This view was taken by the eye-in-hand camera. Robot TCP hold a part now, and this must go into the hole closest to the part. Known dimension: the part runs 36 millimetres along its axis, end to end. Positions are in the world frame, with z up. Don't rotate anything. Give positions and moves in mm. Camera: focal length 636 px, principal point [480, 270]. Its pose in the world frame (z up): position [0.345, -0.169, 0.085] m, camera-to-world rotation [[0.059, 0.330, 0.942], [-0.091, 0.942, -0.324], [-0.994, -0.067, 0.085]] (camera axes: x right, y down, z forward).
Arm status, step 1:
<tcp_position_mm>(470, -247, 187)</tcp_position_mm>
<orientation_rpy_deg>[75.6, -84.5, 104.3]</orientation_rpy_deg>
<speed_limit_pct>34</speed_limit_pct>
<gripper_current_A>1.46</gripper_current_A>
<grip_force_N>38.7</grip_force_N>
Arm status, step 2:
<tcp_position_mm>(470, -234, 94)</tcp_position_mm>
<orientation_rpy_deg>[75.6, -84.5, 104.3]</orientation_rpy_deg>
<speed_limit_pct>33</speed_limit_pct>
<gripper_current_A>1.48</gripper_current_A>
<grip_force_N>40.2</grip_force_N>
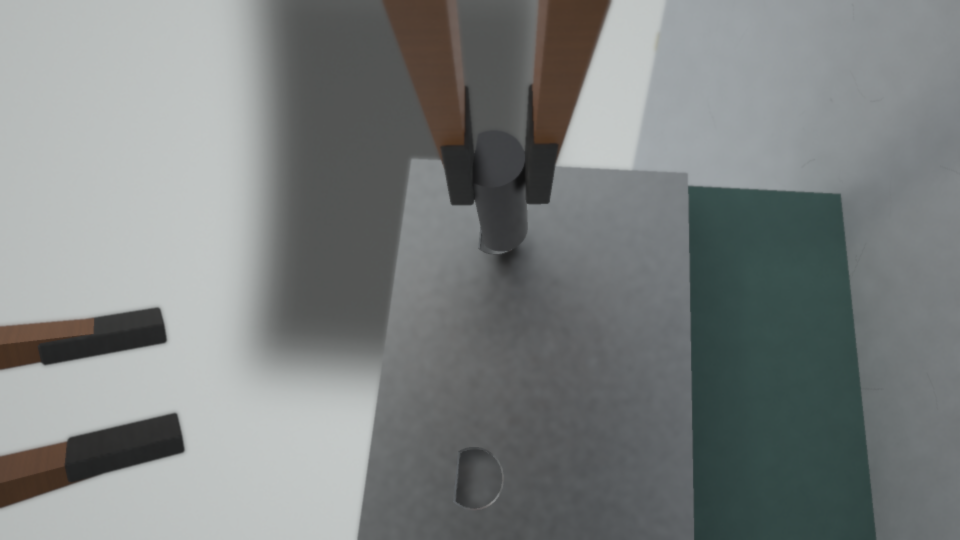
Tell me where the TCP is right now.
(470, -234, 94)
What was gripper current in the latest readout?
1.48 A
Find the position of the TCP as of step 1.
(470, -247, 187)
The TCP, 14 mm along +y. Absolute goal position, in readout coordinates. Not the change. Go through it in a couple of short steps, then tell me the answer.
Now at (470, -234, 94)
Move by (0, 14, 0)
x: 470 + 0 = 470
y: -234 + 14 = -220
z: 94 + 0 = 94
Answer: (470, -220, 94)
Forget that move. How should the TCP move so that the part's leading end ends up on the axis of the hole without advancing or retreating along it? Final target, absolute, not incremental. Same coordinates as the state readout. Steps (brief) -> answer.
Now at (470, -234, 94)
Move by (0, -2, 2)
x: 470 + 0 = 470
y: -234 - 2 = -236
z: 94 + 2 = 96
Answer: (470, -236, 96)
